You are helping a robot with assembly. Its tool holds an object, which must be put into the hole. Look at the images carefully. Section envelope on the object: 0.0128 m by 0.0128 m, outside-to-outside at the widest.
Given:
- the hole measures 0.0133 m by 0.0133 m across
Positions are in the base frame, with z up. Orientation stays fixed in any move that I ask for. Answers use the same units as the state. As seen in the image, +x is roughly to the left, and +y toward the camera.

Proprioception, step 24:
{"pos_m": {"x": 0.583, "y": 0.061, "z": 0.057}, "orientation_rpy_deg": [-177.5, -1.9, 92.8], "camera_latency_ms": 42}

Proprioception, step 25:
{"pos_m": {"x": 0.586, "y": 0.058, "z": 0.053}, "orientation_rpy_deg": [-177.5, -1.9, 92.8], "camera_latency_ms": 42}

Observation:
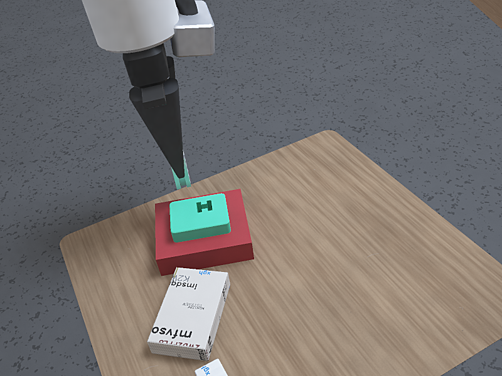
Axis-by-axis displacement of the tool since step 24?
{"x": 0.003, "y": -0.003, "z": -0.004}
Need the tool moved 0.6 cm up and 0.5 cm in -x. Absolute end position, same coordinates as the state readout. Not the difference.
{"x": 0.581, "y": 0.058, "z": 0.059}
